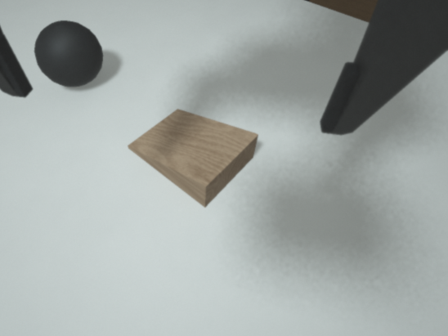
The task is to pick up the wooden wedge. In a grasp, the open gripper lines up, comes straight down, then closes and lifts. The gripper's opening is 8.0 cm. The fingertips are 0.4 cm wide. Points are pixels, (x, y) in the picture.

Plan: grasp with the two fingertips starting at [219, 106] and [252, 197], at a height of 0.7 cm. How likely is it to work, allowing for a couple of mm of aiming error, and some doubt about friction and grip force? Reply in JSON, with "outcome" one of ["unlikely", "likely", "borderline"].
{"outcome": "unlikely"}
